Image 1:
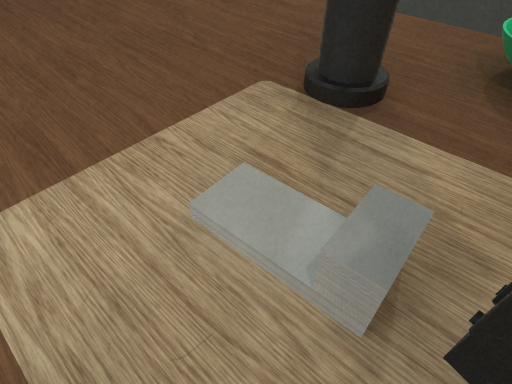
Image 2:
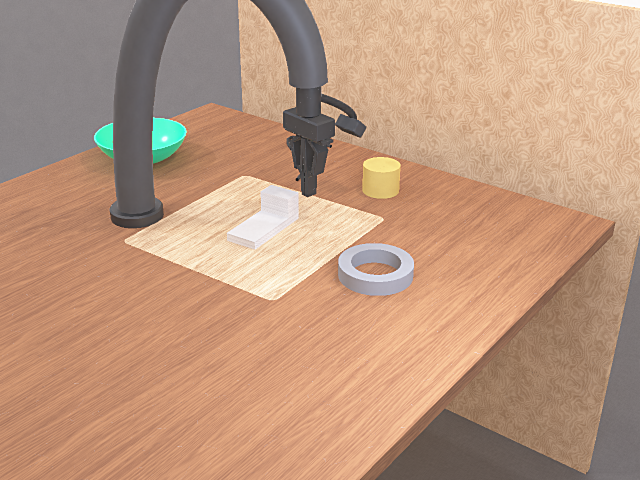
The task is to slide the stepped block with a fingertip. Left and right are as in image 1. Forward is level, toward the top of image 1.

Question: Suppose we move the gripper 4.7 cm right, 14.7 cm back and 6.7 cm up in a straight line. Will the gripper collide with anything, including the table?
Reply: No
